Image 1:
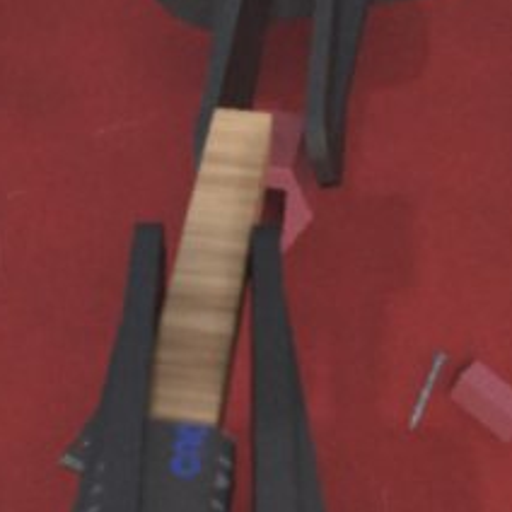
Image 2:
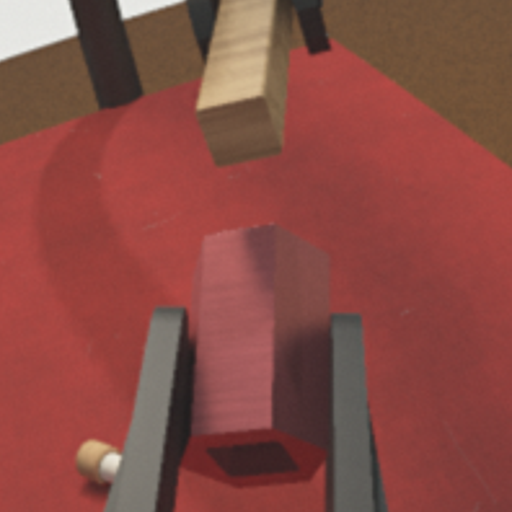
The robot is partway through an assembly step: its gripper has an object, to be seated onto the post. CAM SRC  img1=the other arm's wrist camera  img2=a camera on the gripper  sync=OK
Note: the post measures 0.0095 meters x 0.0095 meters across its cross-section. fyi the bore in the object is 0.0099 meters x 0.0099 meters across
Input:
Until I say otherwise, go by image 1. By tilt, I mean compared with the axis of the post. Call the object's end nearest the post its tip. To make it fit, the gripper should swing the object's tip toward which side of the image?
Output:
Right

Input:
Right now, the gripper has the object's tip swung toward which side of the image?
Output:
Left

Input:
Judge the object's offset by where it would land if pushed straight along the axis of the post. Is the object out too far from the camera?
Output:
Yes

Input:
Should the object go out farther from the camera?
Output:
No

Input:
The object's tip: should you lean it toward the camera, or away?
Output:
away

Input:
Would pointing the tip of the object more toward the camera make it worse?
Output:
Yes

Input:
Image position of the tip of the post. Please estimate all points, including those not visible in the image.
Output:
(242, 134)

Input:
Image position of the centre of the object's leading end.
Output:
(258, 210)

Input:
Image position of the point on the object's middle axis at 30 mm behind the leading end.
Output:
(280, 151)

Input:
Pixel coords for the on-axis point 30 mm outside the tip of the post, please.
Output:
(262, 41)

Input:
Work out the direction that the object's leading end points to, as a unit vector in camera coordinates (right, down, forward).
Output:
[-0.17, 0.45, -0.88]

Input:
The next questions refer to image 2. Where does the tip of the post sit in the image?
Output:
(239, 132)

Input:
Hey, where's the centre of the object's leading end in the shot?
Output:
(259, 263)

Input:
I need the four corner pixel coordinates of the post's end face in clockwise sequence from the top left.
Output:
(193, 110), (263, 94), (283, 154), (216, 168)

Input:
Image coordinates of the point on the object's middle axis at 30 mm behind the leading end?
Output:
(253, 459)

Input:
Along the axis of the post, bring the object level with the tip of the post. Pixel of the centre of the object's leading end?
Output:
(261, 248)

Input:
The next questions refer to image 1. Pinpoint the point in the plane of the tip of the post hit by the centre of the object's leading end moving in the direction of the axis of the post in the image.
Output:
(255, 223)

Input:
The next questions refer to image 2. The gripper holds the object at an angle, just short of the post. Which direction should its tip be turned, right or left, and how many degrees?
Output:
Right, 3 degrees

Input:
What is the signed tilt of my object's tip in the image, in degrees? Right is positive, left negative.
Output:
-3°
